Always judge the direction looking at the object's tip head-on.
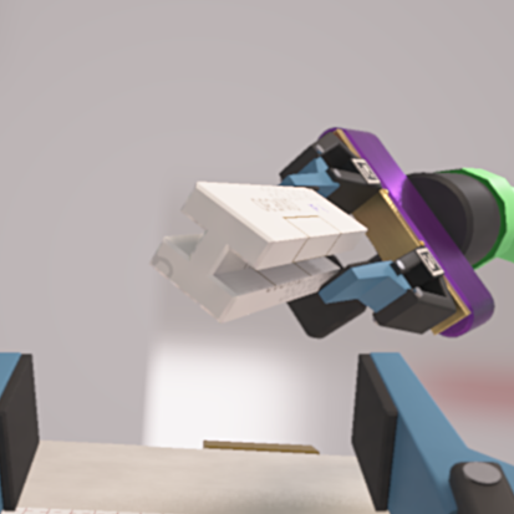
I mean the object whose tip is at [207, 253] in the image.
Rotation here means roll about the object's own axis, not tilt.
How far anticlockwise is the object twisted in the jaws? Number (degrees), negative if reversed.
19
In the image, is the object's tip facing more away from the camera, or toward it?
toward
